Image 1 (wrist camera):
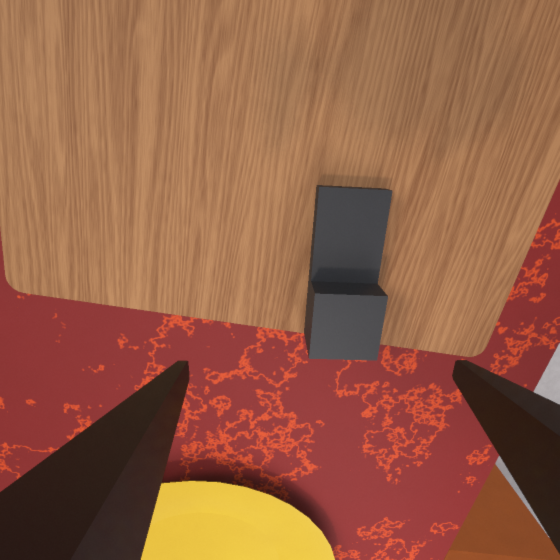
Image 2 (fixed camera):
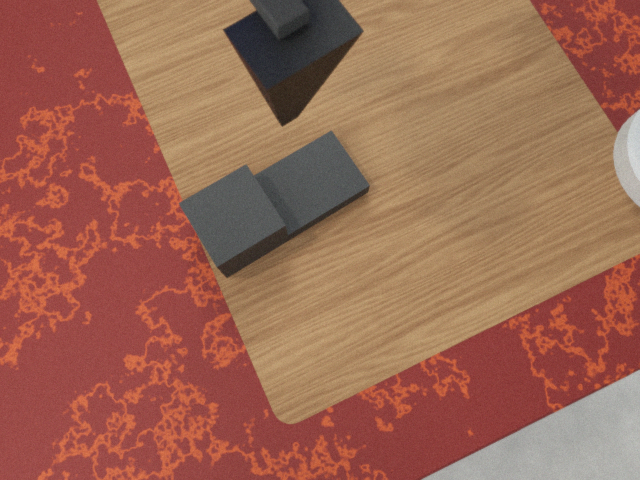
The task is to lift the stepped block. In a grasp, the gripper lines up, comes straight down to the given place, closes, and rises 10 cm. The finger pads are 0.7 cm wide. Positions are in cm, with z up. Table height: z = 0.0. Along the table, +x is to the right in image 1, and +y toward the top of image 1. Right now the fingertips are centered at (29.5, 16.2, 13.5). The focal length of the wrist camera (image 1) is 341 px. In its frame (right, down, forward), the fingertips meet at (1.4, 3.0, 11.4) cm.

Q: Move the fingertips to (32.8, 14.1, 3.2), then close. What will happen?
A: It's held firmly, and lifts cleanly.

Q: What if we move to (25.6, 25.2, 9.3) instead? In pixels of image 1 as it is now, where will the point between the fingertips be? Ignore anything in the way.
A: (208, 88)

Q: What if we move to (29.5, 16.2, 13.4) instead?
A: (322, 365)
